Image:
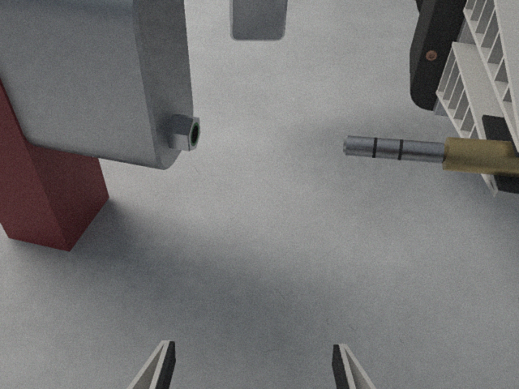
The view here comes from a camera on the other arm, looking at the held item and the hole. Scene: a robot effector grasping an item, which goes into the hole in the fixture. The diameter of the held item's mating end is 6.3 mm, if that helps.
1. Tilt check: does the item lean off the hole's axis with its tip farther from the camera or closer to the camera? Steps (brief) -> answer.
Tip at (343, 145)
30 mm back along its center line: (445, 153)
If it were straight, that would be at (443, 161)
The difference has a component of 1.5 px closer to the camera
At about 0.78 px/mm, that's 1.5 / 0.78 = 1.9 mm
Its back end leans asin(1.9 / 30) = 4° that way, so its tip points farther from the camera
Answer: farther

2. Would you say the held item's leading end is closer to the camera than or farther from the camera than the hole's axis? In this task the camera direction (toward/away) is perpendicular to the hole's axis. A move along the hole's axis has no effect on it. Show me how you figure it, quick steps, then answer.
Tip at (343, 145), hole at (194, 134)
Gap along the axis ≈ 55.8 mm
Pushed straight in, it lands at (176, 117)
Its miss has a component of 20.7 px closer to the camera
Scale that way ≈ 0.96 px/mm
Offset = 20.7 / 0.96 = 21.6 mm
Answer: closer

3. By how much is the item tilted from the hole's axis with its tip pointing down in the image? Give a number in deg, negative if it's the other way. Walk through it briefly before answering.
Tip at (343, 145)
30 mm back along its center line: (445, 153)
If it were straight, that would be at (443, 161)
The difference has a component of 7.9 px up in the image
At about 3.36 px/mm, that's 7.9 / 3.36 = 2.4 mm
Its back end leans asin(2.4 / 30) = 5° that way, so its tip points down in the image
Answer: 5

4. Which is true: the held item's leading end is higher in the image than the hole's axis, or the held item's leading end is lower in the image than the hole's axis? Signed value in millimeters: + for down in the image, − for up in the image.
-4.7

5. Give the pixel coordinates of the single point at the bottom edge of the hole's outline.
(193, 143)

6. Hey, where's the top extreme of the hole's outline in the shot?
(196, 125)

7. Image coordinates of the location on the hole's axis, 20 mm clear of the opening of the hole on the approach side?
(245, 142)

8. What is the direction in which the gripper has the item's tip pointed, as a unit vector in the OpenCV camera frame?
[-0.97, -0.11, 0.23]

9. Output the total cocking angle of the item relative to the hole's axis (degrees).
6 degrees
